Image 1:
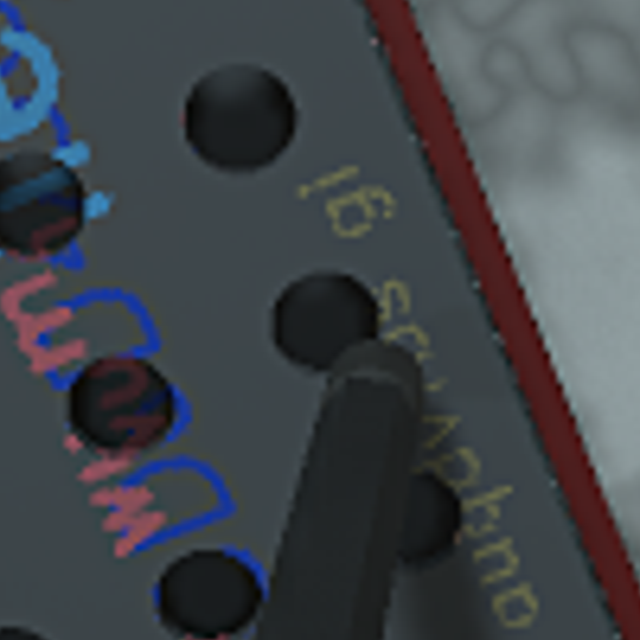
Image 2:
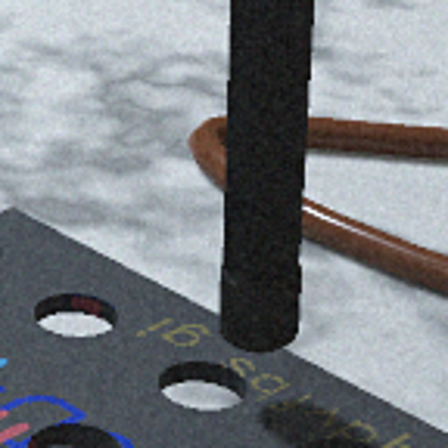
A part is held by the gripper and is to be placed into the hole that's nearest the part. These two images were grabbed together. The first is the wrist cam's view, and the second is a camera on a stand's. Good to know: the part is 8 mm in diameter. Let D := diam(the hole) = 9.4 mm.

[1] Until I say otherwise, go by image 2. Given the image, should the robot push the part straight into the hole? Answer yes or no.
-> No. Swing the part's rear end 4° right and 6° away from the camera, pivoting on its leading end. Shift the part 5.0 mm left. Then guide it straight in.
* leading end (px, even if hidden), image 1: (378, 382)
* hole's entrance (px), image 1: (326, 325)
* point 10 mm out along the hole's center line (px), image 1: (328, 357)
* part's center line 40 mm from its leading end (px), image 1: (331, 581)
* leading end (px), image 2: (258, 335)
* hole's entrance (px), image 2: (202, 385)
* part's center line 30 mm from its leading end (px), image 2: (269, 78)
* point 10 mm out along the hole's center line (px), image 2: (212, 303)
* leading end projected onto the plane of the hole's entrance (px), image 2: (250, 393)
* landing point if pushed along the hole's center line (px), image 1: (375, 358)
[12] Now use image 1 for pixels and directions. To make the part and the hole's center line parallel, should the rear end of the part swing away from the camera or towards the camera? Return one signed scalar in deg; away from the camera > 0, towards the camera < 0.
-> -2
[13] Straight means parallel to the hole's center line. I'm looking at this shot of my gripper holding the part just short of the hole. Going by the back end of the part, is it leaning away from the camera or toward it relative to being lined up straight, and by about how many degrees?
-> Away from the camera, 2°
